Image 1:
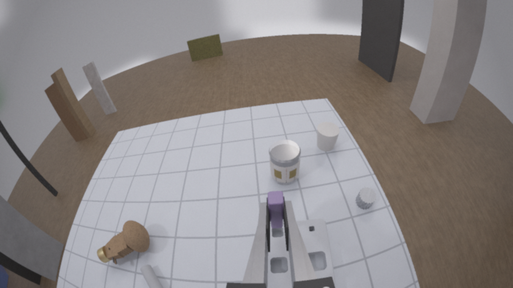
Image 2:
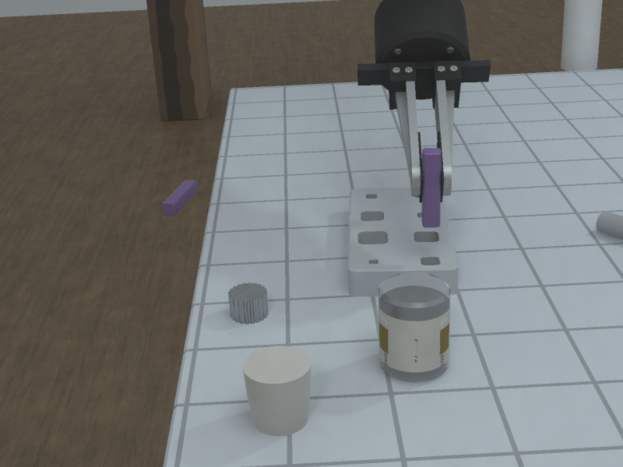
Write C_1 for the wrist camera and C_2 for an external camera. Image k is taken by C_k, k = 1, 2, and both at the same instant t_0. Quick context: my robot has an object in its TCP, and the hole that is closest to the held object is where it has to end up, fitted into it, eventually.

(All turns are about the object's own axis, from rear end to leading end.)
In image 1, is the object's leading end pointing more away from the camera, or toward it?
away
